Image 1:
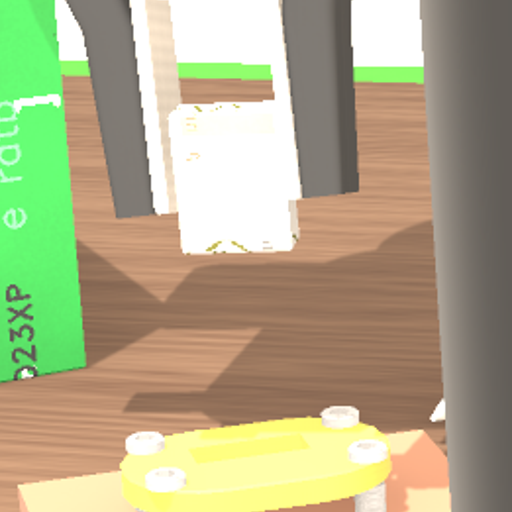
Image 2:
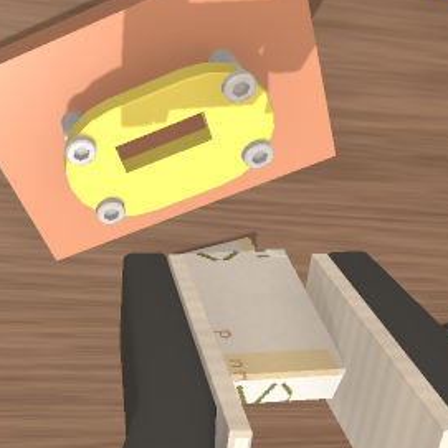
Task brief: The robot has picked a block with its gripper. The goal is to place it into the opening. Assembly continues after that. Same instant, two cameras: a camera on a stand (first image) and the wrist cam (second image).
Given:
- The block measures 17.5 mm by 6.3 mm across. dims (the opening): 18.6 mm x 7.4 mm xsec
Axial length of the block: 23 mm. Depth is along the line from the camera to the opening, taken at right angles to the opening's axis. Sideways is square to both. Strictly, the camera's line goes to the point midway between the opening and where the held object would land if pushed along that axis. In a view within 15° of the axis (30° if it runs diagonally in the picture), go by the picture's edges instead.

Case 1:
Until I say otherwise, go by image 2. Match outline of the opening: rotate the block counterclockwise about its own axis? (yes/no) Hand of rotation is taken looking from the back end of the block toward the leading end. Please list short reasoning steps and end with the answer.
Across its leading end, its midline runs from (172, 266) to (274, 261)
Matched to the opening, that would run from (174, 279) to (274, 246)
So it's rolled about 23° clockwise
So: Yes
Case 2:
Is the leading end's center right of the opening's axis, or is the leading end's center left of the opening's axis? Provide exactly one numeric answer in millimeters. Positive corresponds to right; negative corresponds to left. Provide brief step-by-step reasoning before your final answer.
Leading end at (223, 263), opening at (164, 143)
Gap along the axis ≈ 33.7 mm
Pushed straight in, it lands at (168, 144)
Its miss has a component of 3.7 px right
Scale that way ≈ 5.06 px/mm
Offset = 3.7 / 5.06 = 0.7 mm
So: 0.7
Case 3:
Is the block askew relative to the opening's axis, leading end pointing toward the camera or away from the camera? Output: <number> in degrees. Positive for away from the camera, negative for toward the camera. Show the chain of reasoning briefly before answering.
If it were straight, the block would be seen about 50° from end-on
It's seen about 50° from end-on
Its back end leans 50 - 50 = 0°
So: 0
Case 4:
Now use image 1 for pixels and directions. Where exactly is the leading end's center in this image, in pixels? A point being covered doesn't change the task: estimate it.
(241, 247)
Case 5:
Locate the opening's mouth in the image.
(249, 448)
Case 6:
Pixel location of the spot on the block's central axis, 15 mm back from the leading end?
(232, 155)
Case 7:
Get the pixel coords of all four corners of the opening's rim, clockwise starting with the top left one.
(187, 448), (300, 433), (310, 448), (196, 463)
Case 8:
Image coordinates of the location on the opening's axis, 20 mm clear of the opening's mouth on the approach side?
(241, 330)
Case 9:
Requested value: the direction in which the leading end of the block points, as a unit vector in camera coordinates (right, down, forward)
[0.07, 0.95, 0.31]
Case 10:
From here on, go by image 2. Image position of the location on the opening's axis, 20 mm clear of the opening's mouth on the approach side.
(193, 207)
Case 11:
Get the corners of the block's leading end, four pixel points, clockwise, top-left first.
(175, 254), (278, 249), (270, 272), (170, 277)
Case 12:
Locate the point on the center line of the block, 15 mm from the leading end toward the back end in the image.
(256, 341)
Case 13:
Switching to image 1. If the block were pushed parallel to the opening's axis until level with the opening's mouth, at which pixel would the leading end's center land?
(254, 449)
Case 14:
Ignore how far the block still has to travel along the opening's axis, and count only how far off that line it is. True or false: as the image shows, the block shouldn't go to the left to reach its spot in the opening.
False
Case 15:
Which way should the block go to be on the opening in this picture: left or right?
left
